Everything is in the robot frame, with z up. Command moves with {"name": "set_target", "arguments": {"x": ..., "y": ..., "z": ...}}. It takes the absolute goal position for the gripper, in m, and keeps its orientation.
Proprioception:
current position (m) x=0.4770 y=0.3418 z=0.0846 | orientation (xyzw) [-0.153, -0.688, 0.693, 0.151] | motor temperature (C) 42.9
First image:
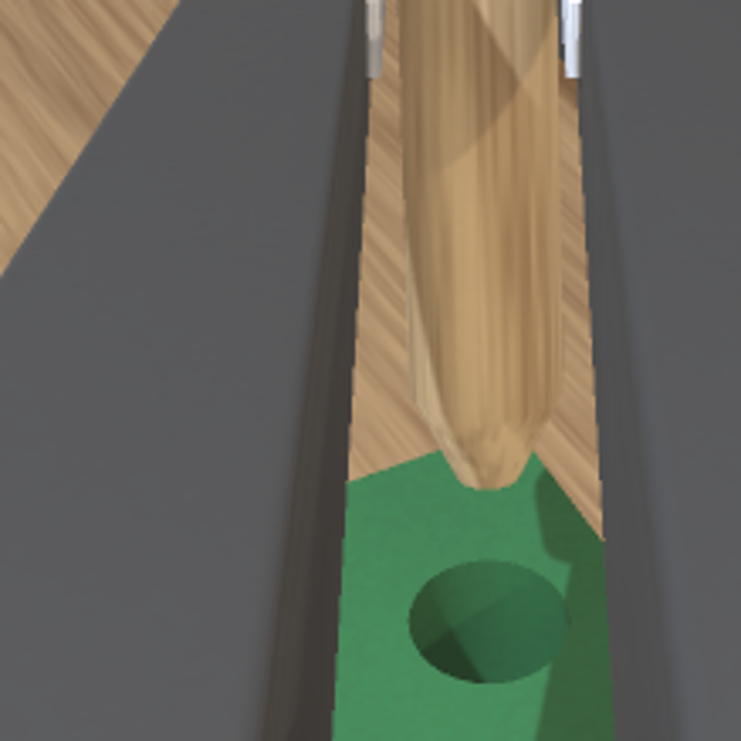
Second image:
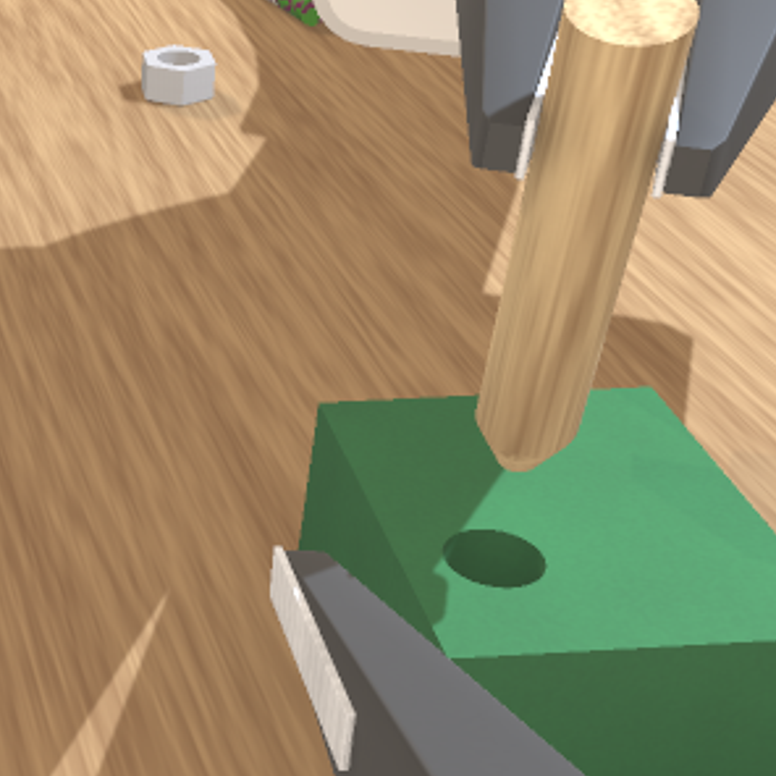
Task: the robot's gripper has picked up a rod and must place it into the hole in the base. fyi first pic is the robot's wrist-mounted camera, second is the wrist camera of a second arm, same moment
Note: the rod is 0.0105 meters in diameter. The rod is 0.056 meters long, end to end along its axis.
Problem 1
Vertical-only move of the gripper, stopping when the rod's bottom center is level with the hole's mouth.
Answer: {"name": "set_target", "arguments": {"x": 0.4770, "y": 0.3418, "z": 0.0711}}
